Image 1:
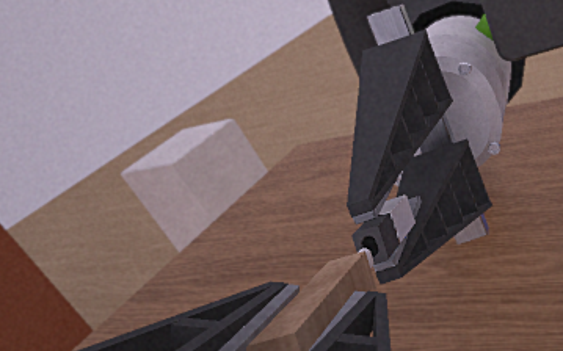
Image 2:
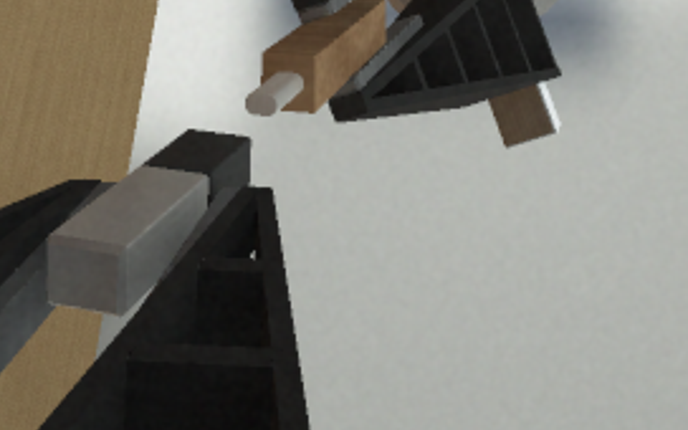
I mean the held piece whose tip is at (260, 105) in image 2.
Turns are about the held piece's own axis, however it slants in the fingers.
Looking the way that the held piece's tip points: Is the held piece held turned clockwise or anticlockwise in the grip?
anticlockwise
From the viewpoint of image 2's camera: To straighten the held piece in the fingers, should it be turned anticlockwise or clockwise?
anticlockwise
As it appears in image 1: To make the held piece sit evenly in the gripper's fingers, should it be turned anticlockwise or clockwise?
clockwise
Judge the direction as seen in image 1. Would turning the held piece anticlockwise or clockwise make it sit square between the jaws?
clockwise
